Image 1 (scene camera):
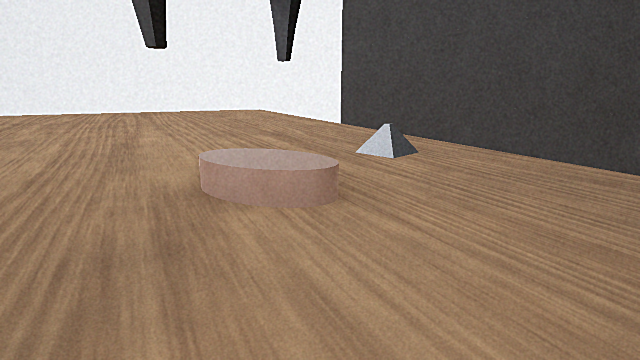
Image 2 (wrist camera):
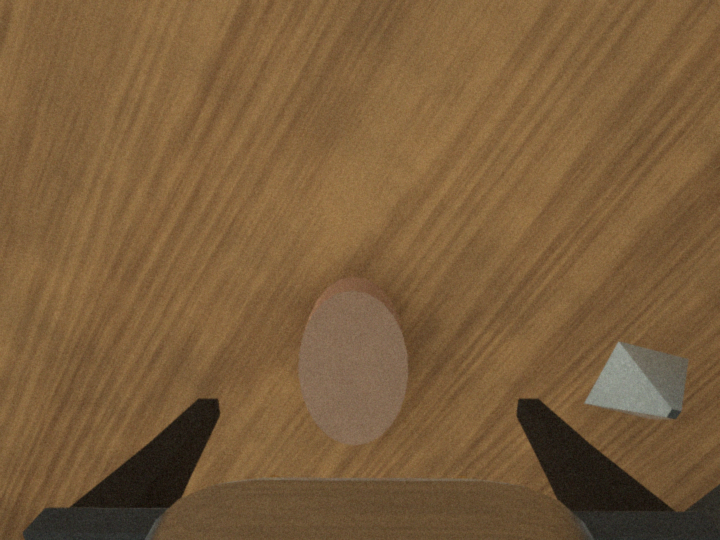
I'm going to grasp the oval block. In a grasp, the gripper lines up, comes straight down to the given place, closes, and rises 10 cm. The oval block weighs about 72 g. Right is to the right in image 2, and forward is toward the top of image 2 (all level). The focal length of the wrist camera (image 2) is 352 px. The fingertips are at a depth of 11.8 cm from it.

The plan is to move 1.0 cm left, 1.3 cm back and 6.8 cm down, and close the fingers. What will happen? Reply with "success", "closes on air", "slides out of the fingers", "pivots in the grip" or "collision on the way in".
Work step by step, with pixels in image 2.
Open fingertips: (254, 339) and (442, 339)
Their height above the table: 1.0 cm
Way in: clear.
The fingers overlap it by 1.0 cm from their tips.
Width at the pads: 5.4 cm
Once gripped, the pads press on it about 5° from head-on.
Weight: about 72 g
Center of mass: (353, 363), 1.5 cm horizontally from the middle of where it's gripped
The pads can hold that.
Answer: success
